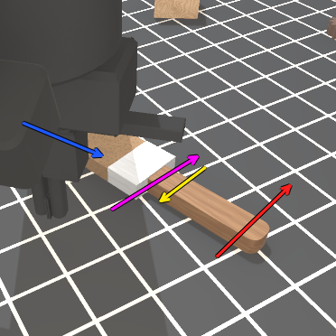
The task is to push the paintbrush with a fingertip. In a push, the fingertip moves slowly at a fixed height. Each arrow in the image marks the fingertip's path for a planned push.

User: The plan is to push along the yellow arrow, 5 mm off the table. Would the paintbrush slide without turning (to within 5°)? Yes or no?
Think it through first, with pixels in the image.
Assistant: The push goes from (204, 167) to (161, 200).
In the image, it goes mostly left.
The center of mass is at (149, 174).
The push's line passes below the center of mass.
Pushing left, below the center of mass, turns it clockwise.
Answer: No
